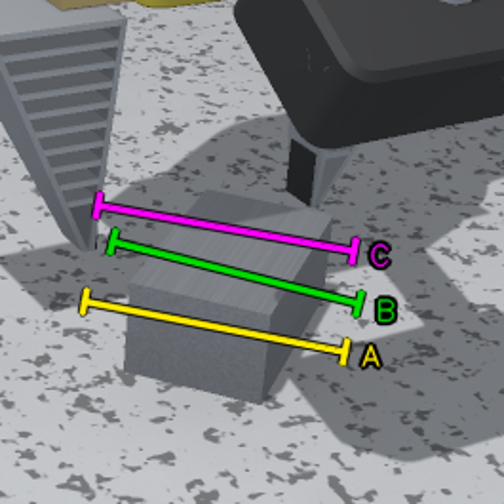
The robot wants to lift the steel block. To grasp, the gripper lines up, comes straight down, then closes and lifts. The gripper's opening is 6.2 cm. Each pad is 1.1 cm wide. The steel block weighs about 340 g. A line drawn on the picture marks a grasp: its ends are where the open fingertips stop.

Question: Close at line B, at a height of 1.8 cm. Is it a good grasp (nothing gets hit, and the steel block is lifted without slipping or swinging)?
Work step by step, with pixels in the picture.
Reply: Open fingertips: [112, 241] and [358, 303]
Way in: clear.
The fingers overlap it by 0.5 cm from their tips.
Width at the pads: 3.3 cm
Once gripped, the pads press on it head-on.
Weight: about 340 g
Center of mass: [231, 290], 0.2 cm horizontally from the middle of where it's gripped
The pads can hold that.
Answer: Yes
